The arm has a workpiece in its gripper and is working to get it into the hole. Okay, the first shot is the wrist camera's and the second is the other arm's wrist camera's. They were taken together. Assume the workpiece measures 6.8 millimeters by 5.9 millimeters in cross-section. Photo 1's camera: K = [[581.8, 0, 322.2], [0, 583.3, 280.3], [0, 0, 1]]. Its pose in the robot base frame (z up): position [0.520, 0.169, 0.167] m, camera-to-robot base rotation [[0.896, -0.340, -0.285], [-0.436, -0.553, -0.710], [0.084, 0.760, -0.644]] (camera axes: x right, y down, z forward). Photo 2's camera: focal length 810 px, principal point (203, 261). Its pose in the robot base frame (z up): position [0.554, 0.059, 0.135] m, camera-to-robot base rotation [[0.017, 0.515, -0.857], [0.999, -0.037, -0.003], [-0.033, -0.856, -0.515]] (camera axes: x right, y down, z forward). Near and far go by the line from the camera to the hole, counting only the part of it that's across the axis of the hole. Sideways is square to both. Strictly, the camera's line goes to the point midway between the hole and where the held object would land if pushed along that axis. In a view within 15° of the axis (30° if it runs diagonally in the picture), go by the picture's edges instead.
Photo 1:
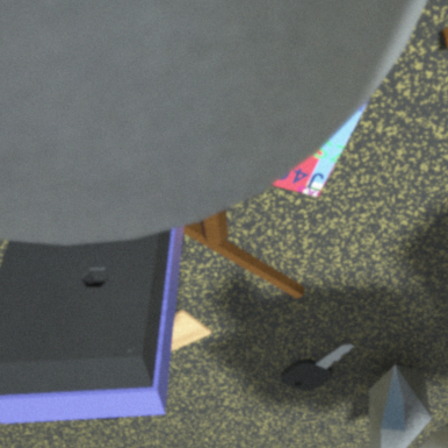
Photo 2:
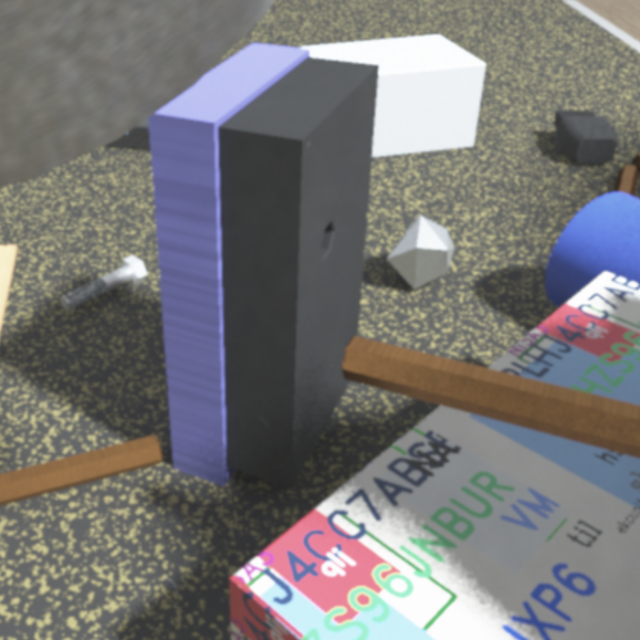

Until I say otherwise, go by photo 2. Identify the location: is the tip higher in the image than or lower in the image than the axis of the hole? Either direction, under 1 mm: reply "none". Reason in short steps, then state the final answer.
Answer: Tip at (347, 357), hole at (327, 240)
Gap along the axis ≈ 15.4 mm
Pushed straight in, it lands at (254, 332)
Its miss has a component of 105.6 px toward the bottom of the picture
Scale that way ≈ 5.67 px/mm
Offset = 105.6 / 5.67 = 18.6 mm
So: lower

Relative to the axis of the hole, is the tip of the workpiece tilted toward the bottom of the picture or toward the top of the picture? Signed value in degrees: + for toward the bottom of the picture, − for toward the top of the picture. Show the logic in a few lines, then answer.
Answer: Tip at (347, 357)
30 mm back along its center line: (558, 411)
If it were straight, that would be at (557, 413)
The difference has a component of 2.8 px toward the top of the picture
At about 7.29 px/mm, that's 2.8 / 7.29 = 0.4 mm
Its back end leans asin(0.4 / 30) = 1° that way, so its tip points toward the bottom of the picture
So: 1

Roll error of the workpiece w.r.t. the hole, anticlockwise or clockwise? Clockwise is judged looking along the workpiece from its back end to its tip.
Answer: clockwise

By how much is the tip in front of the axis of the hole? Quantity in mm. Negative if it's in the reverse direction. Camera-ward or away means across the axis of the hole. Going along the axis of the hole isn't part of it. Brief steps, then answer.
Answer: Photo 2: tip at (347, 357), hole at (327, 240)
Photo 1: tip at (215, 236), hole at (95, 277)
Let g be the gap along the axis, d the offset away from photo 2's camera, and s the offset downward in photo 2
s ≈ 18.6 mm
In photo 2 it looks 6.7 mm out along the axis: 0.96 g + 0.27 d - 0.02 s = 6.7
In photo 1 it looks 31.0 mm across the axis (right is positive): -0.52 d + 0.85 s = 31.0
Solving: g = 15.6 mm, d = -29.2 mm
So: 29.2
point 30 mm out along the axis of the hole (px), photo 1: (62, 194)
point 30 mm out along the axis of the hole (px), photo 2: (488, 273)
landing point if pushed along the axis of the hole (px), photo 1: (221, 275)
